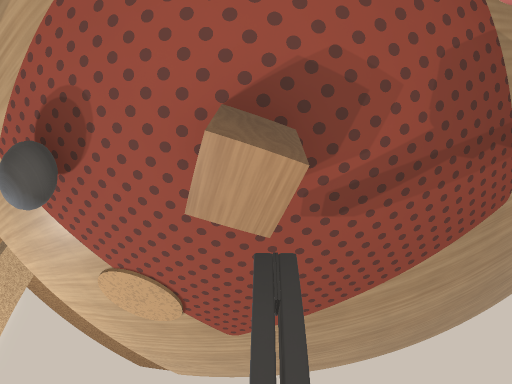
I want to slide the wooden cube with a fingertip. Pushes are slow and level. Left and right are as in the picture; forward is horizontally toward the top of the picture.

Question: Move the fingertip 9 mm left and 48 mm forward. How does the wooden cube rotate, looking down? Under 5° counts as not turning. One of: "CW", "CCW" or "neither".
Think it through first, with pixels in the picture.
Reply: The push goes from (274, 262) to (258, 191).
In the picture, it goes mostly up.
The center of mass is at (244, 167). Projected to the push's height, it's at (243, 179).
The push's line passes right of the center of mass.
Pushing up, right of the center of mass, turns it counterclockwise.
Answer: CCW
